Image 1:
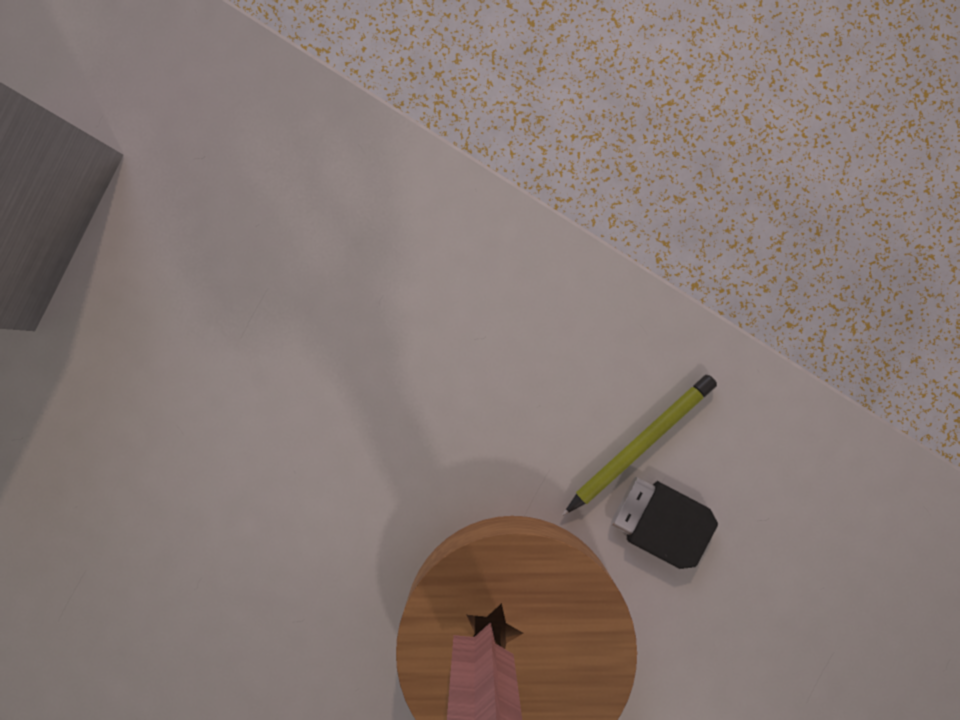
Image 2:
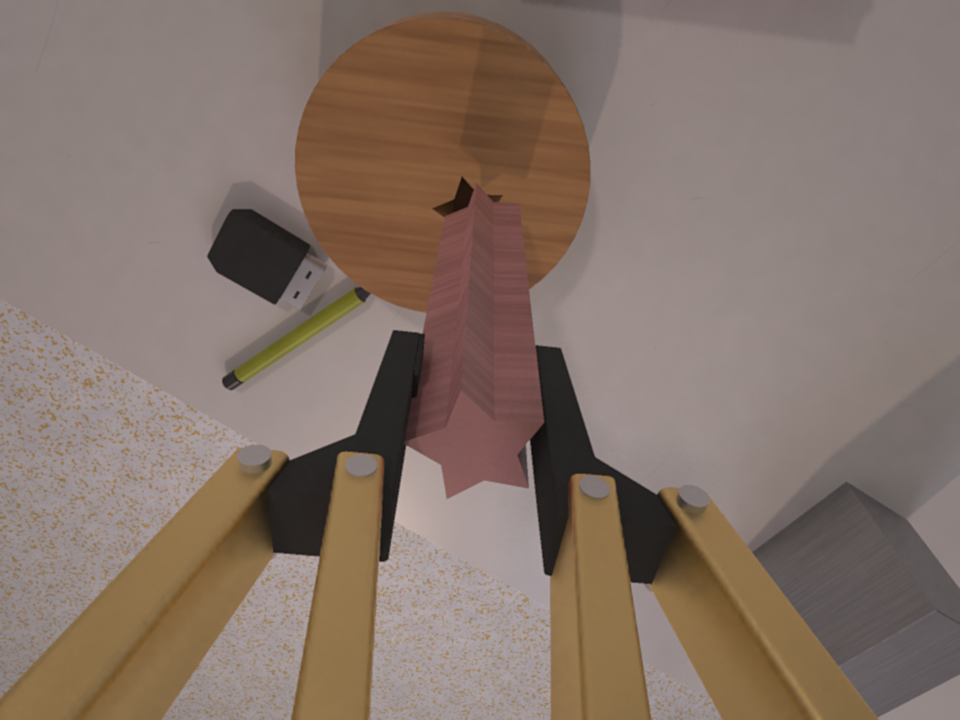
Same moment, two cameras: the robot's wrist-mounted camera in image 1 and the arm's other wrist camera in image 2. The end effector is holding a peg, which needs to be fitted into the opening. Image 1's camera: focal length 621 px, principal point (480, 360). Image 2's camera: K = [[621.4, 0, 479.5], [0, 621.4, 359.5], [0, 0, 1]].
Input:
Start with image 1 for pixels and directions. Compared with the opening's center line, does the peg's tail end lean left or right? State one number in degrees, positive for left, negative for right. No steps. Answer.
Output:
-0.6

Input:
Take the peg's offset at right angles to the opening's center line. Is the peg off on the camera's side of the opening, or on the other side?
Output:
the other side

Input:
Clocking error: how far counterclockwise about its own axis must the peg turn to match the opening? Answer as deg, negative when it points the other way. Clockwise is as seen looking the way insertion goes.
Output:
0.0
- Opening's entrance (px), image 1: (492, 633)
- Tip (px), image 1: (480, 654)
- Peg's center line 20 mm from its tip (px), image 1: (480, 679)
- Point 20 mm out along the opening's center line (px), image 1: (492, 655)
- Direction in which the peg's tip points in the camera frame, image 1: [-0.01, 0.01, 1.00]
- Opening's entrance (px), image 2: (469, 213)
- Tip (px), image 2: (484, 221)
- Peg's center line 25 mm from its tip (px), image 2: (483, 250)
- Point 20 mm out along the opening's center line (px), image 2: (468, 233)
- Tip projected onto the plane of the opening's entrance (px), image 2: (484, 207)
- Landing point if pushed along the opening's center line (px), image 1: (480, 639)

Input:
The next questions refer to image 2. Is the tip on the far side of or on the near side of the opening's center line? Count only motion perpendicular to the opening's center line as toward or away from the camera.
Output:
Near side
